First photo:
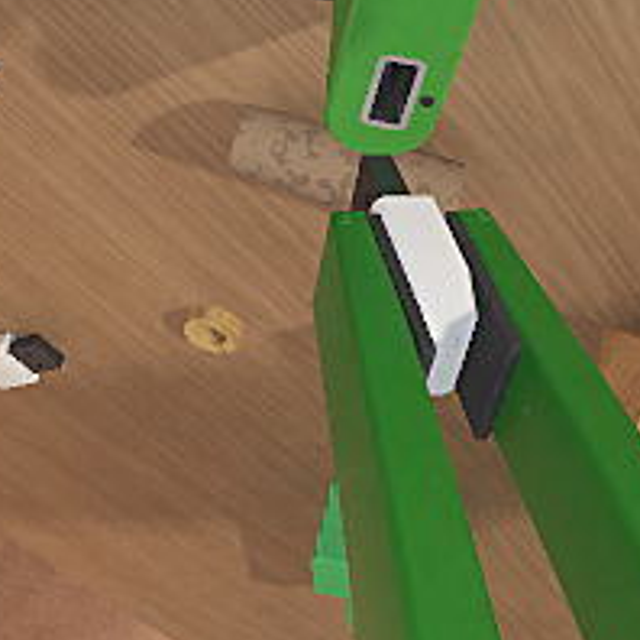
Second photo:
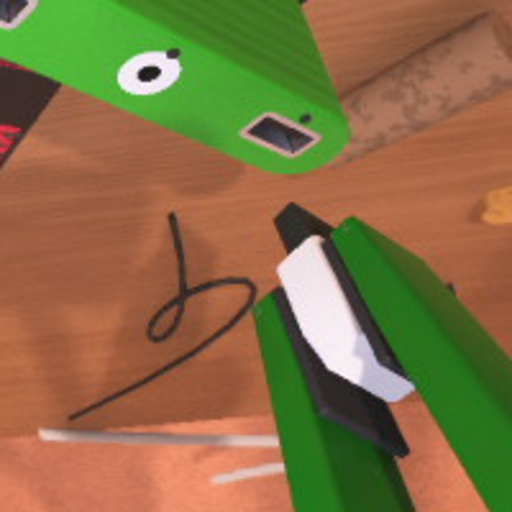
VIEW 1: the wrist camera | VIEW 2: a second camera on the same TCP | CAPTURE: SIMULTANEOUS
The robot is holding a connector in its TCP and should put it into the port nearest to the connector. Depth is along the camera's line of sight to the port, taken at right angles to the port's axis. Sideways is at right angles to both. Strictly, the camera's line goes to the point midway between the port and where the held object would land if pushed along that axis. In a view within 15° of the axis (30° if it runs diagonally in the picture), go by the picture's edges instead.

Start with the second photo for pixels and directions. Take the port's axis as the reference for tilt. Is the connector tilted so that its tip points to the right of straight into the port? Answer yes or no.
no
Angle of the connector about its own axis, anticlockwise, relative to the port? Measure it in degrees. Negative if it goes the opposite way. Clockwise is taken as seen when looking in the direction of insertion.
+1.1
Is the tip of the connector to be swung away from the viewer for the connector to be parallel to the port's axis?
no
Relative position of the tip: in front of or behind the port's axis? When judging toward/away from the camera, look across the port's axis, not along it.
behind
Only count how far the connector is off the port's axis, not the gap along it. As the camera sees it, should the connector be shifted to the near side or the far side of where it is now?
the near side
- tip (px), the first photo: (368,190)
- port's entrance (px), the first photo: (392,93)
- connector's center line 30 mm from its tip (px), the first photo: (432,341)
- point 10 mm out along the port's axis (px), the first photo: (390,145)
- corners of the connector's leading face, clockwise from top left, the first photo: (360,153), (392,153), (376,225), (345,226)
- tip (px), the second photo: (308,226)
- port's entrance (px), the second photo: (280,135)
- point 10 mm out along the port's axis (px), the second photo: (297,183)
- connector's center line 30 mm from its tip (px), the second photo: (372,357)
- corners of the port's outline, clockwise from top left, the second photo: (245,132), (267,115), (315,138), (292,153)
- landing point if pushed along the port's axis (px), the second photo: (281,147)
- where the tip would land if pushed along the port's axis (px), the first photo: (374,104)
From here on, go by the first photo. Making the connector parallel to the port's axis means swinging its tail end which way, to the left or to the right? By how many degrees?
left, 17.6 degrees
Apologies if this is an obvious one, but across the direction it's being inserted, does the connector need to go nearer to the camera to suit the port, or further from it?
nearer
